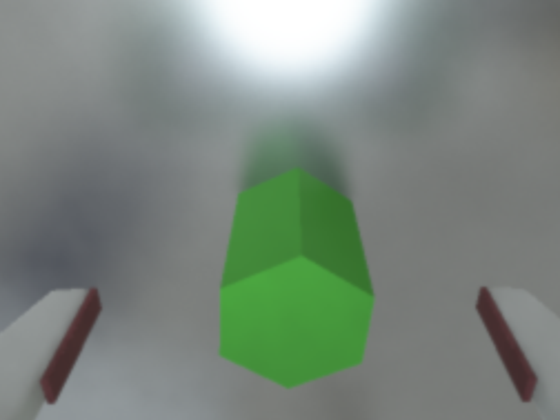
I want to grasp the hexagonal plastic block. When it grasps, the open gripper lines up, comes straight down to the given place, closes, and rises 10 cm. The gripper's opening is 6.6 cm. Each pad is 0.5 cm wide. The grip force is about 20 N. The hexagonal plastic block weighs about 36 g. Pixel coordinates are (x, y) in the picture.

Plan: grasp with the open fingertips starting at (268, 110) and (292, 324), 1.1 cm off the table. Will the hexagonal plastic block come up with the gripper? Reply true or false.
true
